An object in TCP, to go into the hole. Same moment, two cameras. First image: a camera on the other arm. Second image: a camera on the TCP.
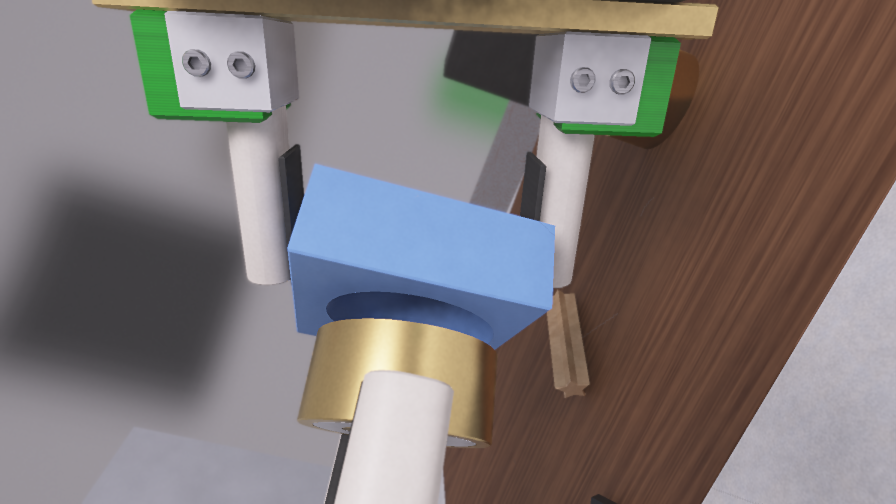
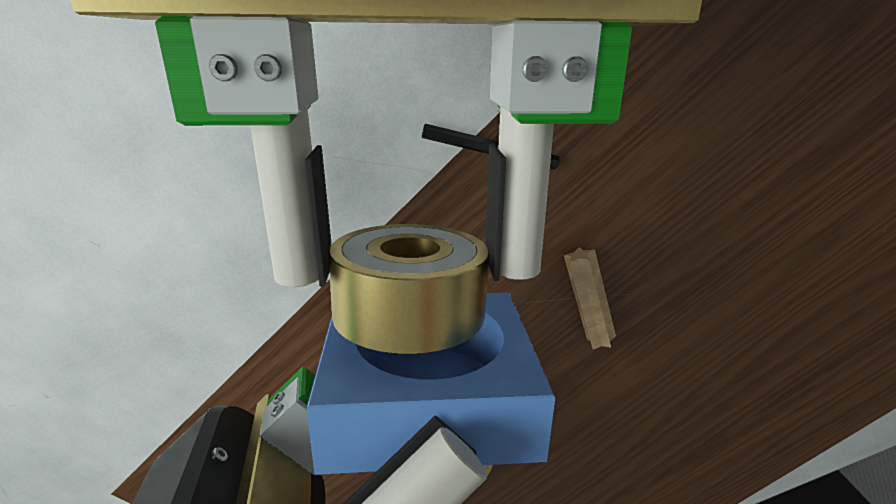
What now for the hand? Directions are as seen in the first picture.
Shift the object 5.6 mm away from the camera. Then guide it straight in.
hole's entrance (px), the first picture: (410, 325)
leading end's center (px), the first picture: (407, 348)
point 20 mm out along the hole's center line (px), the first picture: (395, 409)
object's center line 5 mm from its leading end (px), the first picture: (404, 370)
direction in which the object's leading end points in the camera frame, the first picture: [0.11, -0.90, 0.43]
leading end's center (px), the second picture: (409, 312)
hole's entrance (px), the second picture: (430, 333)
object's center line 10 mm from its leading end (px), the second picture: (409, 278)
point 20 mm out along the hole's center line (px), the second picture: (430, 268)
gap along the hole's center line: 7.1 mm
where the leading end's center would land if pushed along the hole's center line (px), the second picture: (409, 334)
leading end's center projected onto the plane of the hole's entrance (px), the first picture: (413, 318)
